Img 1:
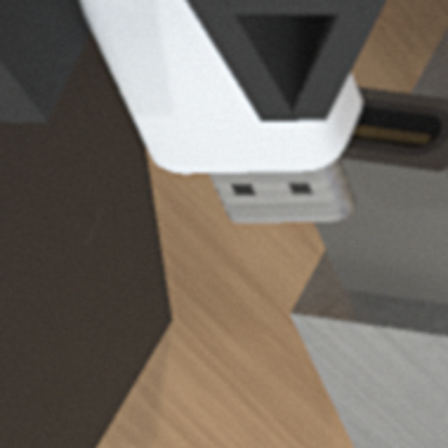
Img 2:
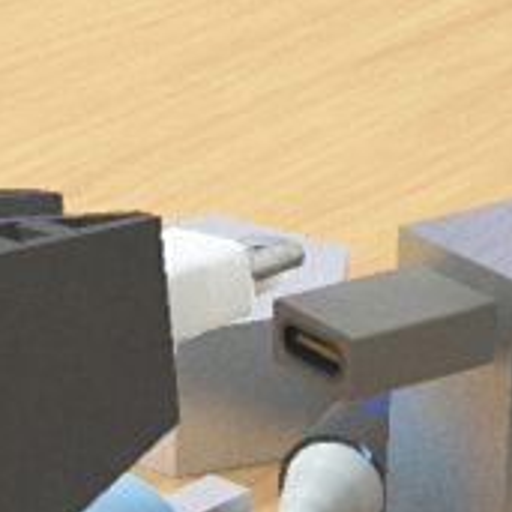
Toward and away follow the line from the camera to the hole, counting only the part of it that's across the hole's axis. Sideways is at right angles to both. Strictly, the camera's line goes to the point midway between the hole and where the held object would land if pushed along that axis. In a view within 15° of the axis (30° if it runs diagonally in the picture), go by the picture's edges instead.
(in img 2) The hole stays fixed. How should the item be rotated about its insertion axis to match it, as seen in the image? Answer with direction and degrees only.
clockwise 10 degrees
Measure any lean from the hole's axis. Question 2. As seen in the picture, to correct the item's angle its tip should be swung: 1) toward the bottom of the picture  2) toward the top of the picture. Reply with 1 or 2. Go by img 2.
1
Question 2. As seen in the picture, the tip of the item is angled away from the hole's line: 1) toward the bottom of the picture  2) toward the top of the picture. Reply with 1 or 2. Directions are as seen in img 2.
2
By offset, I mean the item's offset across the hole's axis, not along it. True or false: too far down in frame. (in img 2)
False
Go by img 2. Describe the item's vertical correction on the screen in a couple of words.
Move it down
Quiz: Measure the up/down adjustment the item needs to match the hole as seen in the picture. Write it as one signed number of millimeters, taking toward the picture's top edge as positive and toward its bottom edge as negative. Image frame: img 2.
-9 mm
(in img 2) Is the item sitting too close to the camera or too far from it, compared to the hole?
Too close
